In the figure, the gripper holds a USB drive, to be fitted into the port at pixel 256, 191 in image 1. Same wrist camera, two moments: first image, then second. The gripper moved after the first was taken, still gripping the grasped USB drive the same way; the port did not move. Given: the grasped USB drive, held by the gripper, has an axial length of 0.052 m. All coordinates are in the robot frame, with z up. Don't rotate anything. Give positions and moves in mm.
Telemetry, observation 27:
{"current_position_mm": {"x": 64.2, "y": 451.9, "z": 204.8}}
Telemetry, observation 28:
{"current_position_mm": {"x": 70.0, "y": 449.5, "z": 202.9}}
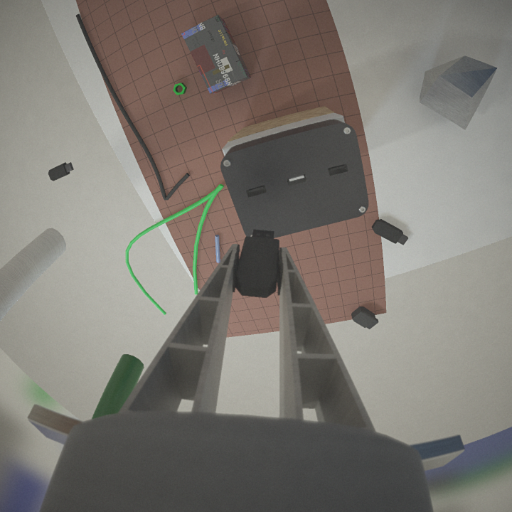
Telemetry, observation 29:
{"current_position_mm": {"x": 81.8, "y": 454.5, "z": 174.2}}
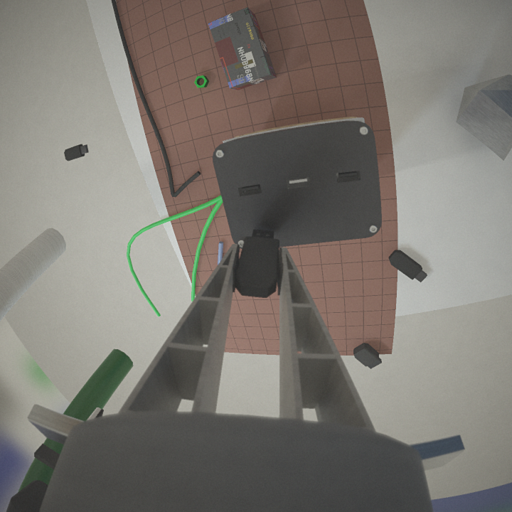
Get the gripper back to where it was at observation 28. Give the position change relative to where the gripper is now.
{"x": -11.8, "y": -5.0, "z": 28.7}
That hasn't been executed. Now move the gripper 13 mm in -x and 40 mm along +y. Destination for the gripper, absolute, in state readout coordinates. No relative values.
{"x": 68.8, "y": 494.5, "z": 174.2}
